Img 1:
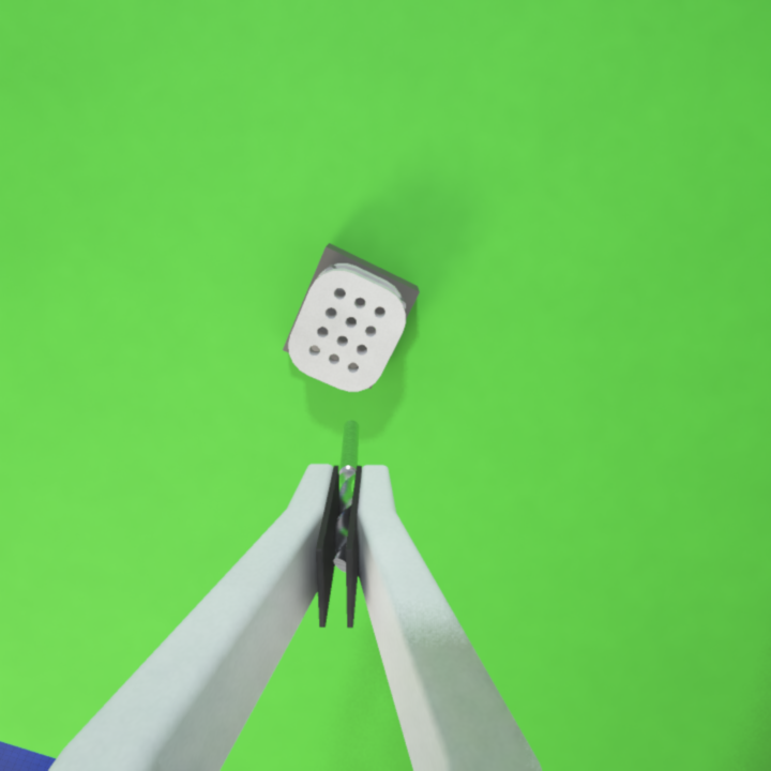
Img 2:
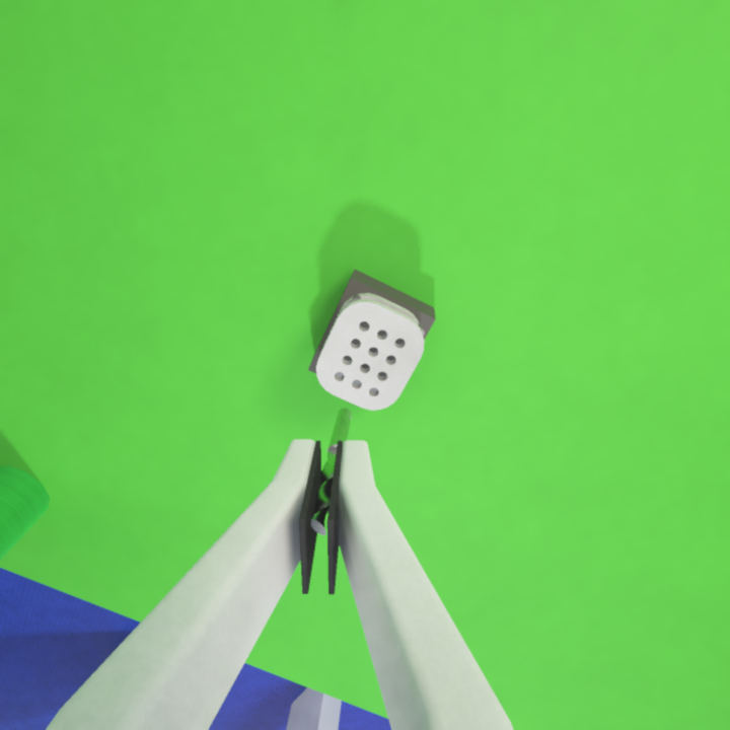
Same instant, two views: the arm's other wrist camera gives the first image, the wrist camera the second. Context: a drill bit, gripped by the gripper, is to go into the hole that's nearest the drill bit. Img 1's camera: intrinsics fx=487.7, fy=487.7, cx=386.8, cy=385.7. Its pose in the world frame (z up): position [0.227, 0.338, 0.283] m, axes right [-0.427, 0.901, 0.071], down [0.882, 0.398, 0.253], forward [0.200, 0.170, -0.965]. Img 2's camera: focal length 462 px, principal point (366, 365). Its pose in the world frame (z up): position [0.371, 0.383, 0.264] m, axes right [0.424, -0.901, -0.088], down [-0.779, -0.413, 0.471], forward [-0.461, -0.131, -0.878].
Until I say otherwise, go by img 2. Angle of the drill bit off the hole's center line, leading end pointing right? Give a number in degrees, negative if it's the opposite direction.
2

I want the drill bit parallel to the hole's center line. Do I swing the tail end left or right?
right
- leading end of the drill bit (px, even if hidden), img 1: (351, 426)
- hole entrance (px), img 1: (361, 349)
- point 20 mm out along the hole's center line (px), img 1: (360, 363)
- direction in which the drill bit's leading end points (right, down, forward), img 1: [-0.04, -0.41, 0.91]
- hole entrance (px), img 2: (355, 343)
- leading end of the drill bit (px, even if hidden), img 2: (344, 413)
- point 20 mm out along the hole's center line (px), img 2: (353, 356)
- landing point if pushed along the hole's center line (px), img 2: (355, 343)
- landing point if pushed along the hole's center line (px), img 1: (361, 349)
